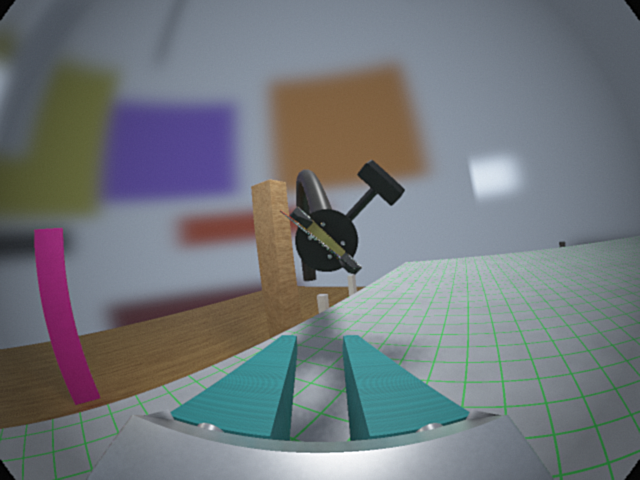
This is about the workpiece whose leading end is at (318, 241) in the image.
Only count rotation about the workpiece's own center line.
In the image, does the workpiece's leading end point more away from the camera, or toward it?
Toward

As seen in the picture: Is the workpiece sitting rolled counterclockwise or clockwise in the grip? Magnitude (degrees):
5 degrees counterclockwise

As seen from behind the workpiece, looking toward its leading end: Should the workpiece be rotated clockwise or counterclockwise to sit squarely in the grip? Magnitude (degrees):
5 degrees counterclockwise
